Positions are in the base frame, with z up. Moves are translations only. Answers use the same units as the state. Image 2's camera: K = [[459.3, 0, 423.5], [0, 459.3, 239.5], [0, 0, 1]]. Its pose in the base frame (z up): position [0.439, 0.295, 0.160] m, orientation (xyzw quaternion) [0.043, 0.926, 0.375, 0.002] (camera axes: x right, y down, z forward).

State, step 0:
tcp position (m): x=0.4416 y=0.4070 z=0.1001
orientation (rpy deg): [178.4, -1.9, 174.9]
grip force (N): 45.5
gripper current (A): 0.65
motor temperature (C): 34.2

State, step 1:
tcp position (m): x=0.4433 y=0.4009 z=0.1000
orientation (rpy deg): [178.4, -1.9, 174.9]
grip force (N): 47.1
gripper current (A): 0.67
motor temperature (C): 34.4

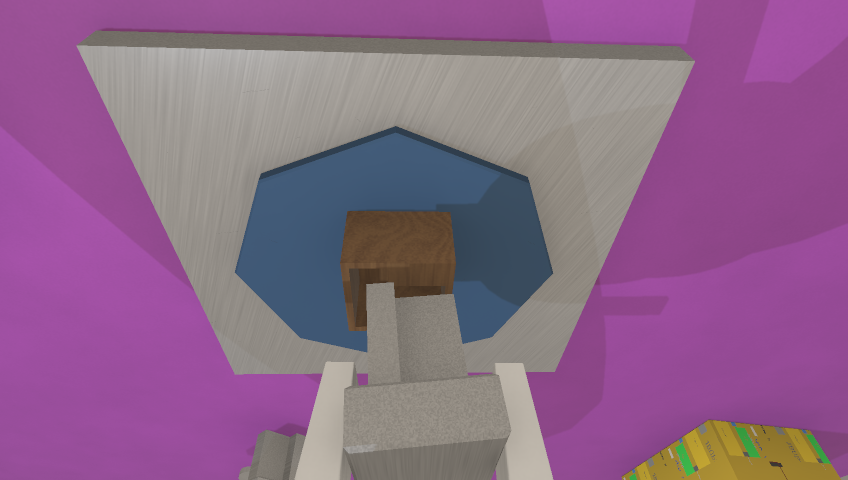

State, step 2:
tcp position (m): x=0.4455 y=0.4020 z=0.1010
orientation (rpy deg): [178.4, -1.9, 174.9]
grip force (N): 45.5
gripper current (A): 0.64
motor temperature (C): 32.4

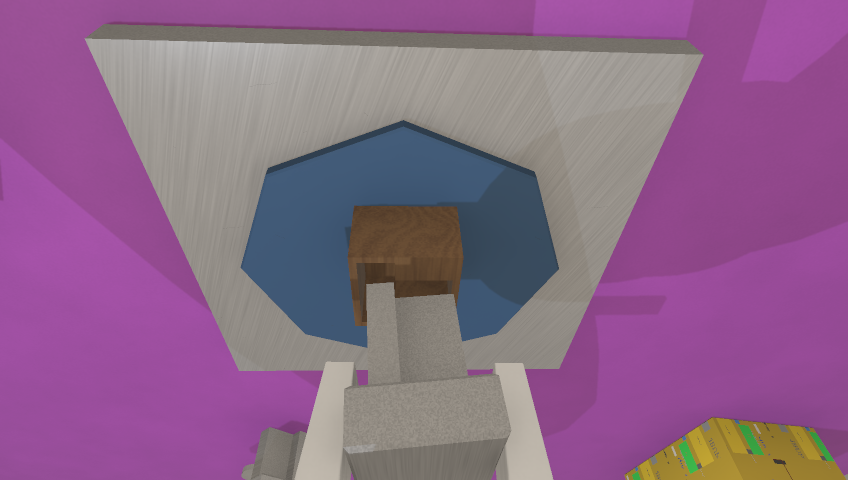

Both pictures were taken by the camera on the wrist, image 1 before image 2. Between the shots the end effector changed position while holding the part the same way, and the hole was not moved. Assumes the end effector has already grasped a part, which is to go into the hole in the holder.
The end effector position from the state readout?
x=0.4455 y=0.4020 z=0.1010
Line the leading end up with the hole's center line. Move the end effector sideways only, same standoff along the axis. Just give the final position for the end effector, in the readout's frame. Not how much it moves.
x=0.4473 y=0.4029 z=0.1010
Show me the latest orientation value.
[178.4, -1.9, 174.9]
